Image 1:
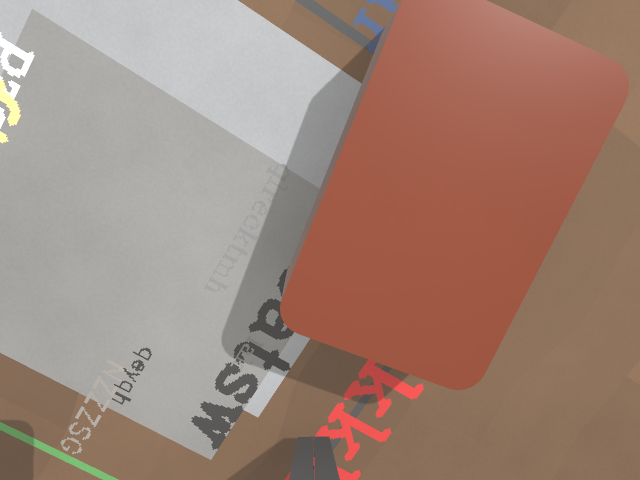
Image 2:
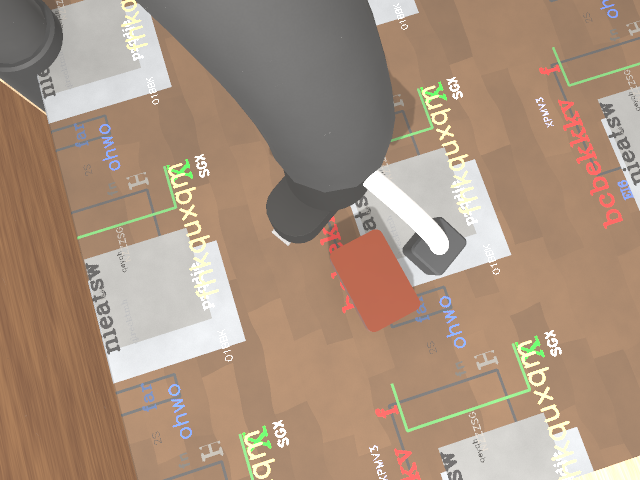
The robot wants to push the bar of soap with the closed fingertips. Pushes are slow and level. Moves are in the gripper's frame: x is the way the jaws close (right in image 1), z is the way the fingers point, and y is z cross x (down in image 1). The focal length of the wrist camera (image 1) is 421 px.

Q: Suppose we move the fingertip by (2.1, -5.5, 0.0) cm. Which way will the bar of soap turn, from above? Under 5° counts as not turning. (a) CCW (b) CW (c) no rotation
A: c

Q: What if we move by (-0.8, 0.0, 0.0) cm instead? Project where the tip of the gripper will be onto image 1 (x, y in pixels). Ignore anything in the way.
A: (290, 460)
